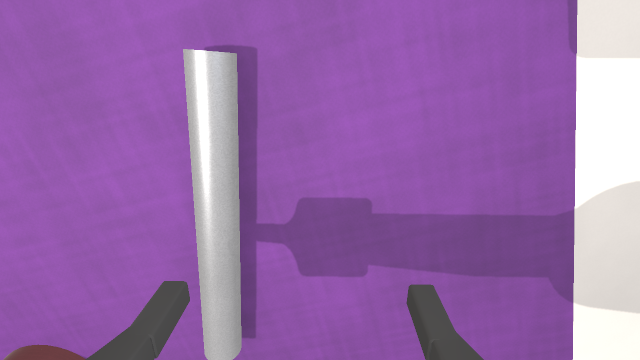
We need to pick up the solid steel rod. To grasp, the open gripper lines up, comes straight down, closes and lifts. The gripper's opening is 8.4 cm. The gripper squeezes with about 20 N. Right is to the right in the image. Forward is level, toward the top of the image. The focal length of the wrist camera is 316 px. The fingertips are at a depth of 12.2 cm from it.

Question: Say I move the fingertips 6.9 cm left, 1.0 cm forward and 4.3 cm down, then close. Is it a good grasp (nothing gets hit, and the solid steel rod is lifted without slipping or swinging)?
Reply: Yes

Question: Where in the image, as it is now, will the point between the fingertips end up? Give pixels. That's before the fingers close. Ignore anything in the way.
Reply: (168, 216)

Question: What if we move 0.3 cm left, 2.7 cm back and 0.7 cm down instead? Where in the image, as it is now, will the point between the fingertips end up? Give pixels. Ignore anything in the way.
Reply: (294, 332)

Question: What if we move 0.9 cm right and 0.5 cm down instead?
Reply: (320, 284)

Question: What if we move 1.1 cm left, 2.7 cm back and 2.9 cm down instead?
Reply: (281, 296)

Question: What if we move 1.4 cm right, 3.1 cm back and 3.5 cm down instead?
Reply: (331, 295)

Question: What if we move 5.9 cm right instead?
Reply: (452, 294)

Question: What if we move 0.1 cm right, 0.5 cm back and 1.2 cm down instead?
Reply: (303, 283)
